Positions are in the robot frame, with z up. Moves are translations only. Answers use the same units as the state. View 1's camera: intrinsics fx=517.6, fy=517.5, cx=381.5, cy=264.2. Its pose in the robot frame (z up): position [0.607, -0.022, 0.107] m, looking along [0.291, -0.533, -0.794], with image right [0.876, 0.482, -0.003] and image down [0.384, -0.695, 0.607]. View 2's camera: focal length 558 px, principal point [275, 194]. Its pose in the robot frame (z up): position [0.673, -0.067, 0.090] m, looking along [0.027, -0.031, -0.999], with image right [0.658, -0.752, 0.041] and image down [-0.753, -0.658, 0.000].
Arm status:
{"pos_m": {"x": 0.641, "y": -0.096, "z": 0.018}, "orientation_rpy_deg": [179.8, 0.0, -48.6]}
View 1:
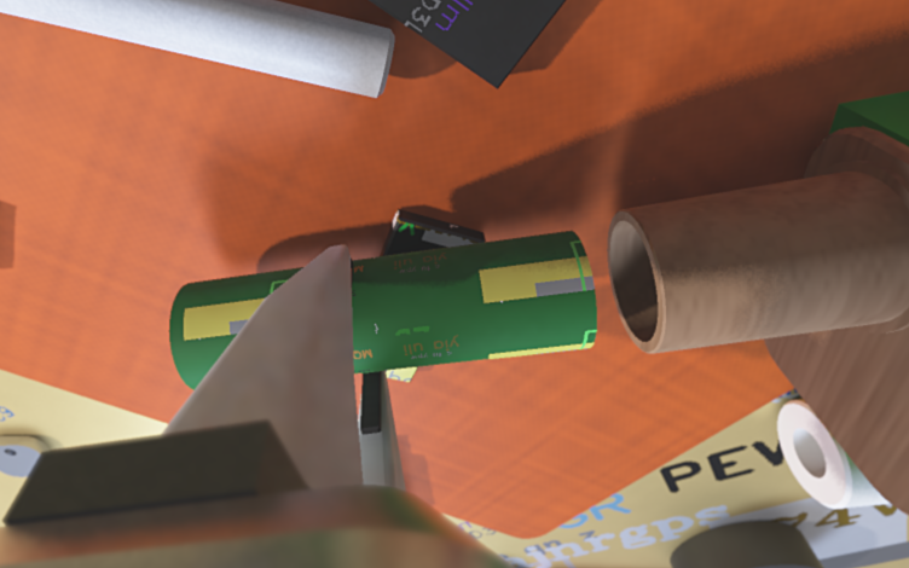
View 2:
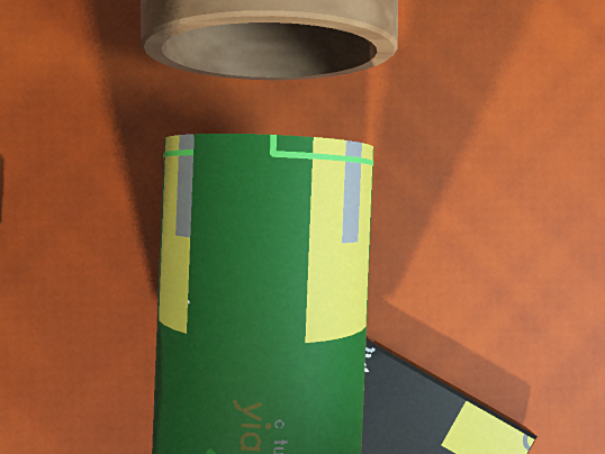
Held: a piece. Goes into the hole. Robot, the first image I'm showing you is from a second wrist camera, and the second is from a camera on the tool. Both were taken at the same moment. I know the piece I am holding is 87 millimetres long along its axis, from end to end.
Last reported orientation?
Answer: [179.8, 0.0, -48.6]

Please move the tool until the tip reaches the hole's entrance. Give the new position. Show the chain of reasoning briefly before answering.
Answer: Now at {"x": 0.641, "y": -0.096, "z": 0.018}
Move by {"x": 0.008, "y": 0.007, "z": 0.000}
x: 0.641 + 0.008 = 0.649
y: -0.096 + 0.007 = -0.089
z: 0.018 + 0.000 = 0.018
Answer: {"x": 0.649, "y": -0.089, "z": 0.018}
